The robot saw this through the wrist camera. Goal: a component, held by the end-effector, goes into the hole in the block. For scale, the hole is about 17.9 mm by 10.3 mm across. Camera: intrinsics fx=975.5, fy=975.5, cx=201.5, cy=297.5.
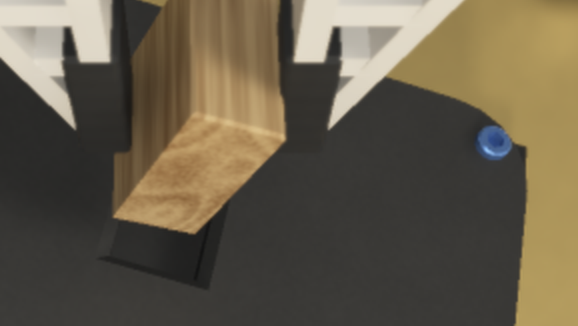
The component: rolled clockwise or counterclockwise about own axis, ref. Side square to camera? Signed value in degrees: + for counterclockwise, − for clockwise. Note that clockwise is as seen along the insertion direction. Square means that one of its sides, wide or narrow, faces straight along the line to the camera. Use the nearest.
+31

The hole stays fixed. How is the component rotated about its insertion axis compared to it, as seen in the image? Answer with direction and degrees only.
counterclockwise 13 degrees

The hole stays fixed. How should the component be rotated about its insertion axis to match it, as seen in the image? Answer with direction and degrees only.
clockwise 13 degrees

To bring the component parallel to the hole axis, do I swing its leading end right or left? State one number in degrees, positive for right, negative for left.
+13

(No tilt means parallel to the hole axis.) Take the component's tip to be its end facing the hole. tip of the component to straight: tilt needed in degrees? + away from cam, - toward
+5°

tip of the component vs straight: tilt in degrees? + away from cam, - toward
-5°

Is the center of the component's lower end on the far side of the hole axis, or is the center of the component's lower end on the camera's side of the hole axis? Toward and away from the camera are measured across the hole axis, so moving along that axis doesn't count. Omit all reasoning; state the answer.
camera's side

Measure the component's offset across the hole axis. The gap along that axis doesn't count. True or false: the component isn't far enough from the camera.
True

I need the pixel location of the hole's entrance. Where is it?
[172, 195]

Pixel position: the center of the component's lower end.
[154, 158]

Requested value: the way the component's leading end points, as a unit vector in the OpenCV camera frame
[-0.42, 0.37, 0.83]

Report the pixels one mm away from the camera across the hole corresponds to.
7.5

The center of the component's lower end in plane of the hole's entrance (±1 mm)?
no

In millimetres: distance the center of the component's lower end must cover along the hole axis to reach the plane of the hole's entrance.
8 mm

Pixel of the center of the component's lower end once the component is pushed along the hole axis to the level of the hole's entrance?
[143, 193]

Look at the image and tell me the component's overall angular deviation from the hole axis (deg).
14°
